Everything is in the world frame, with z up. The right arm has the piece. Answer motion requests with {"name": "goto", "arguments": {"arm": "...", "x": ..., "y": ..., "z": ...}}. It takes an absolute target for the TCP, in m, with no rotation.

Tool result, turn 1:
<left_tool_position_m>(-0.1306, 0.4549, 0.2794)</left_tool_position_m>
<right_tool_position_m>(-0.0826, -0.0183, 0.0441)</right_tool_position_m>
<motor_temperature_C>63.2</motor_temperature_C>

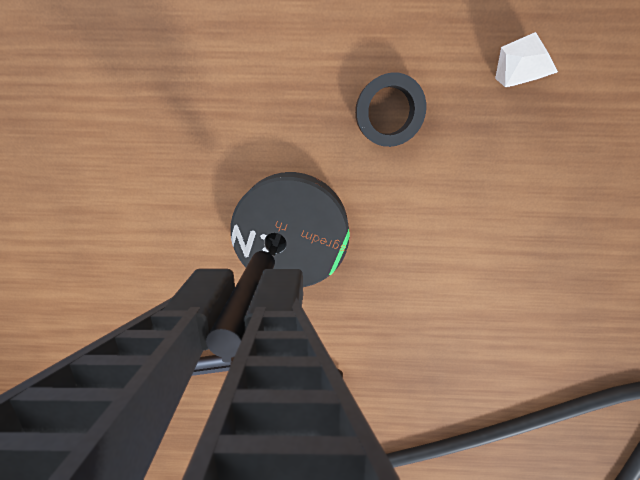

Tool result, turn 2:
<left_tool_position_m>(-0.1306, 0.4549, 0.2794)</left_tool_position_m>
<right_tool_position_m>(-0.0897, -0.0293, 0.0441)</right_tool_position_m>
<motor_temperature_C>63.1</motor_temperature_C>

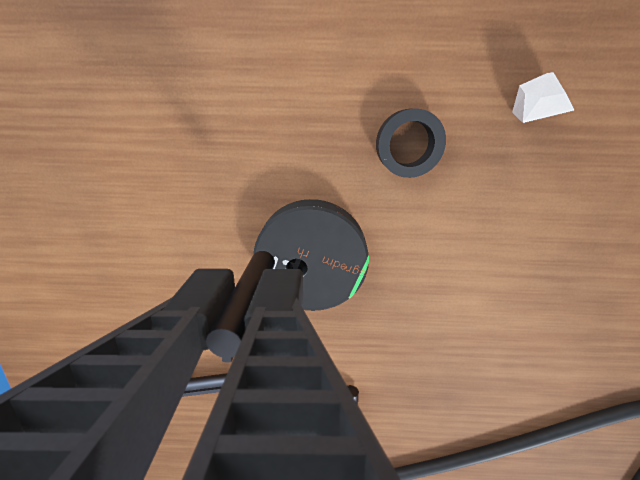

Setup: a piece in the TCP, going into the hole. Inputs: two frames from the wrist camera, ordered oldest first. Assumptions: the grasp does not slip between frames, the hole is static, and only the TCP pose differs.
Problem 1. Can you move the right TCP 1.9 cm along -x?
{"name": "goto", "arguments": {"arm": "right", "x": -0.1087, "y": -0.0293, "z": 0.0441}}
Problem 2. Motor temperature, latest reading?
63.1 C
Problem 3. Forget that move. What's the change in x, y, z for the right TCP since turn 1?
(-0.0071, -0.0110, 0.0000)
